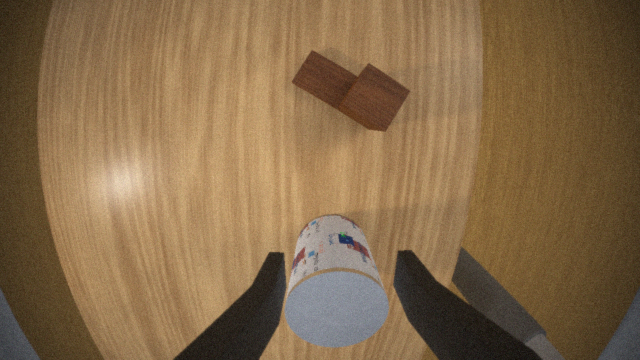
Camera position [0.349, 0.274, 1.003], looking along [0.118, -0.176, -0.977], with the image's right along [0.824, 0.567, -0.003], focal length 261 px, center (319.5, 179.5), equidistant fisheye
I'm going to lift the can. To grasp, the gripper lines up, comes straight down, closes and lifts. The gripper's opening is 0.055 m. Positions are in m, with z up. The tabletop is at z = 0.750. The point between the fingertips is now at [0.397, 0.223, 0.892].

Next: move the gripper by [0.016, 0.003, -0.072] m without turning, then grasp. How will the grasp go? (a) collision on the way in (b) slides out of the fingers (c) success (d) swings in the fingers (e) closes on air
e

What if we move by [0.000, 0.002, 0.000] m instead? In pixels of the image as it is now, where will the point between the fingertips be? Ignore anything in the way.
[343, 267]

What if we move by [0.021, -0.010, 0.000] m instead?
[361, 301]
